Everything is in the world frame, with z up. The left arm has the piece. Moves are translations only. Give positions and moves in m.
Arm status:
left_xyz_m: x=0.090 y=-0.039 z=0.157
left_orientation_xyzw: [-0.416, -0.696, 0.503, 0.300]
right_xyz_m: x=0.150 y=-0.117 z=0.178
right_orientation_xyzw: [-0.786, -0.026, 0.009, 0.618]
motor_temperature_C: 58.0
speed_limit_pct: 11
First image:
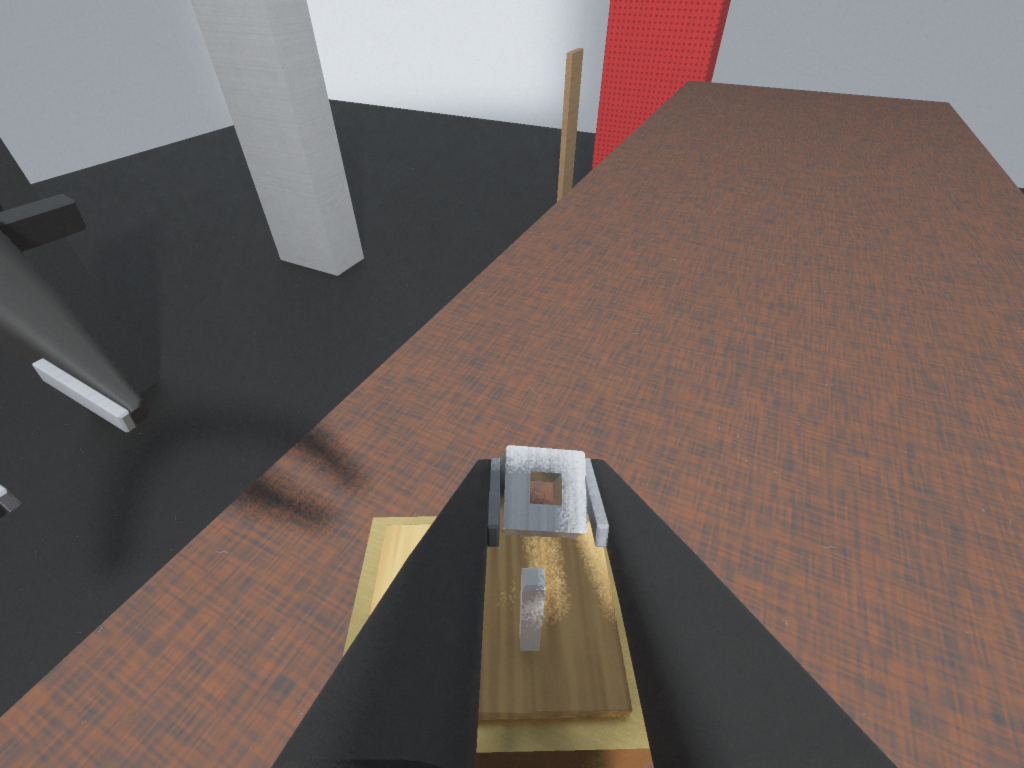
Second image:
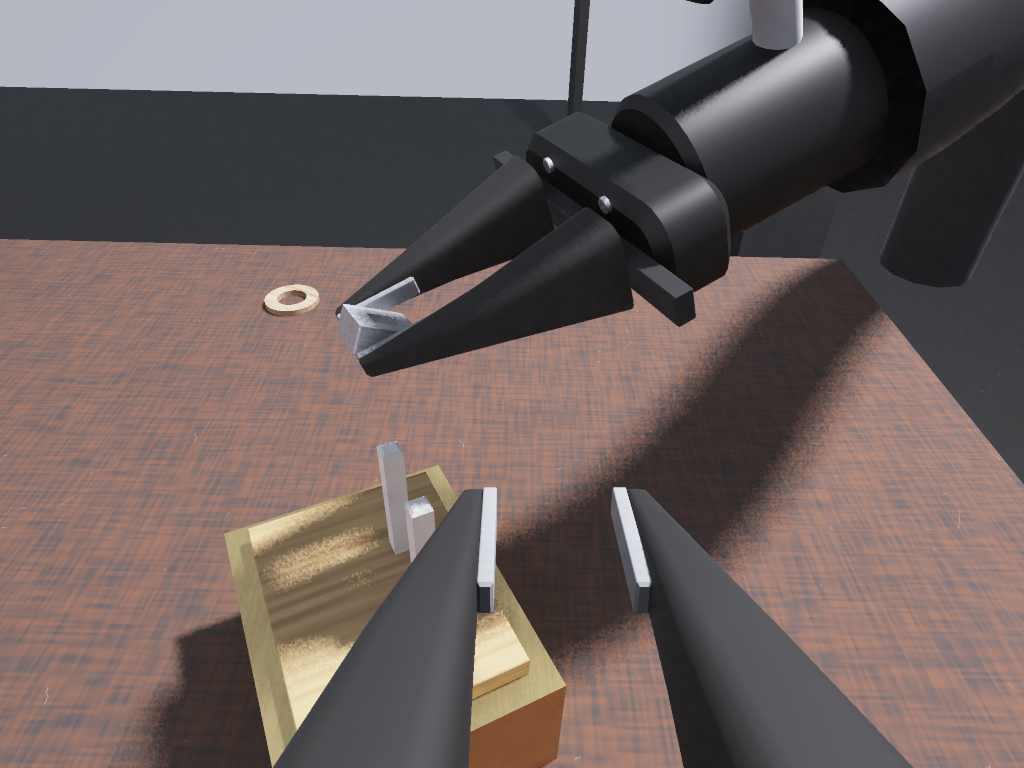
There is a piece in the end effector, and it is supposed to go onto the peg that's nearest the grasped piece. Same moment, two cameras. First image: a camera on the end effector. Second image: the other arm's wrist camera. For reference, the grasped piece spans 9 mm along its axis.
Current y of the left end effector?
-0.039 m
